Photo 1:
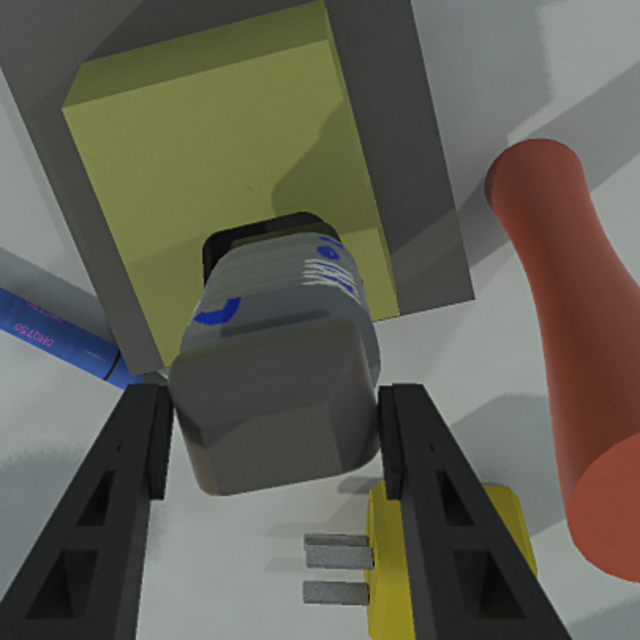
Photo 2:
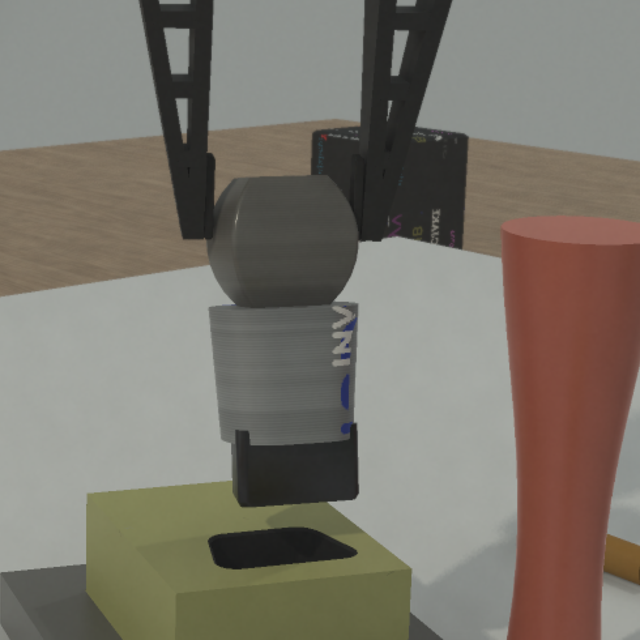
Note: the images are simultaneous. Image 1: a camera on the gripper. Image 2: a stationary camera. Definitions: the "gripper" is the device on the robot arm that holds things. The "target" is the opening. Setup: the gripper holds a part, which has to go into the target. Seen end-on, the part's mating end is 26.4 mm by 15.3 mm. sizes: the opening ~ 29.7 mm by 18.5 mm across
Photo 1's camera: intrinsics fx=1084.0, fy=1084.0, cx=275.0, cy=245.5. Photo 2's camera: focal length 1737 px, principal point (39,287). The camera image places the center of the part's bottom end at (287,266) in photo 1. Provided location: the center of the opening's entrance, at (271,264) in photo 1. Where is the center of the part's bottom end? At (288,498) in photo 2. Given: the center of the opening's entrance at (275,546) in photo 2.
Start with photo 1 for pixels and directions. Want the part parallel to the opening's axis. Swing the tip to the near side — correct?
Yes
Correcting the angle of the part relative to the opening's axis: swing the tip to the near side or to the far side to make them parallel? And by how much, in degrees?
10° to the near side
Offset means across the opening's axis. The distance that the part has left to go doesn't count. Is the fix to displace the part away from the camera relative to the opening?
Yes
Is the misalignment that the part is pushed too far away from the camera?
No
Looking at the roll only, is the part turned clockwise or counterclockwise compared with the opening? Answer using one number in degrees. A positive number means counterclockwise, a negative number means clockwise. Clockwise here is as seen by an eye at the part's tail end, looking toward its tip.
-2
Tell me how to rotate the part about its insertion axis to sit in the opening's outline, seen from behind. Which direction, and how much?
Counterclockwise, 2 degrees
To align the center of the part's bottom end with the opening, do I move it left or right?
Left
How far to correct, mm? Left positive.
3.1 mm
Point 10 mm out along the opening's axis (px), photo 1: (271,291)
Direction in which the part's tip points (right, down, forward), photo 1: [0.04, -0.34, 0.94]
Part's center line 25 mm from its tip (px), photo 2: (285,379)
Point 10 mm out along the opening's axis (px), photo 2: (276,500)
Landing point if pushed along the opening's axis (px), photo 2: (286,538)
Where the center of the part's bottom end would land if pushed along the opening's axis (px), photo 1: (287,242)
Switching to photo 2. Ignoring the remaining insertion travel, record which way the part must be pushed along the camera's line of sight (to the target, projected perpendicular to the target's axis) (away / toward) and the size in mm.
Toward, 5.2 mm
